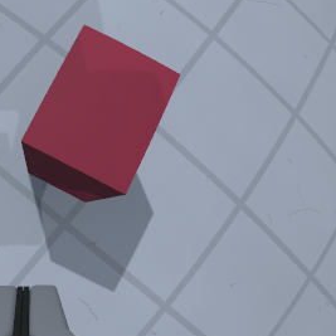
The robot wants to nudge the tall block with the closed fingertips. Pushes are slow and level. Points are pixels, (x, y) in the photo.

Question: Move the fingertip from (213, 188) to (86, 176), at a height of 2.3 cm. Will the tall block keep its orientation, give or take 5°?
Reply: No
